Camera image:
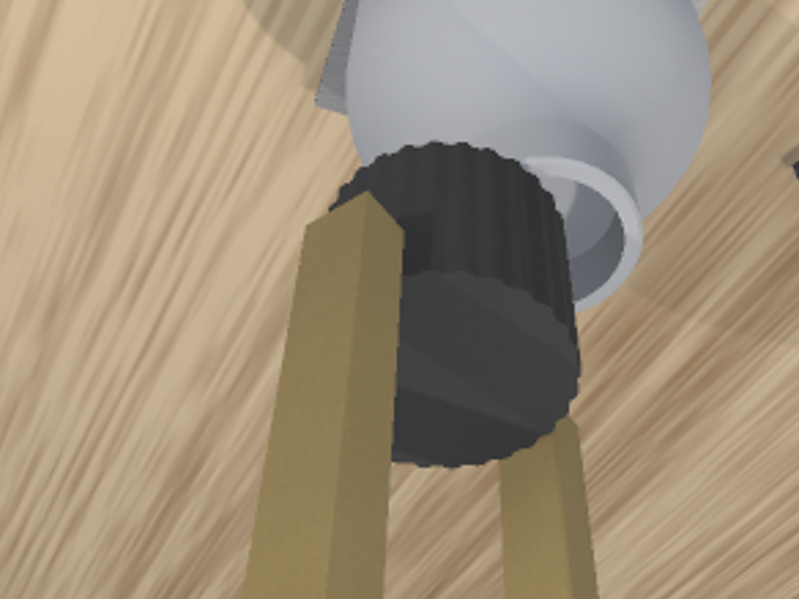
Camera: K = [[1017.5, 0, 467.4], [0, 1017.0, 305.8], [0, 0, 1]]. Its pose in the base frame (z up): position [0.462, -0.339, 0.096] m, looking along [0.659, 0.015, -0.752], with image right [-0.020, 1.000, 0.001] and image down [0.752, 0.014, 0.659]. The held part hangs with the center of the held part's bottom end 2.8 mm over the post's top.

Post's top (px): (540, 246)
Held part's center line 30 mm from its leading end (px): (441, 369)
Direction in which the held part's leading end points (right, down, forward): [0.00, -0.66, 0.75]
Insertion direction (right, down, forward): [0.00, -0.66, 0.75]
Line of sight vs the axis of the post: 38°
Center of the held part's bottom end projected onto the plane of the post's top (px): (445, 234)
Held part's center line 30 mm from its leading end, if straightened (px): (441, 369)
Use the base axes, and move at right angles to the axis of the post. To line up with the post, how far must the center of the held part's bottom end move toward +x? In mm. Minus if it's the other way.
+2.3
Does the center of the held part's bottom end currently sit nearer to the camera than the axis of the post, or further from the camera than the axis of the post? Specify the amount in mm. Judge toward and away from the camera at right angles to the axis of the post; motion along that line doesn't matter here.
Nearer, 3.3 mm
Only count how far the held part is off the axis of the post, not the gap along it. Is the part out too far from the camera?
No
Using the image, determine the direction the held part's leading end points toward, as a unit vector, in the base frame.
[0.00, 0.00, -1.00]
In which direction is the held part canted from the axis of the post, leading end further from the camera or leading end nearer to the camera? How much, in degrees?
0°
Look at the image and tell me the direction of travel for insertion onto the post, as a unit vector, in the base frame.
[0.00, 0.00, -1.00]
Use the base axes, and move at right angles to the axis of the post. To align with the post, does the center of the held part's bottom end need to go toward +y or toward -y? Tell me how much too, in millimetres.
+y, 16.5 mm
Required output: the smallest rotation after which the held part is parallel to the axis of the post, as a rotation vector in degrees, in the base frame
[0, 0, 0]
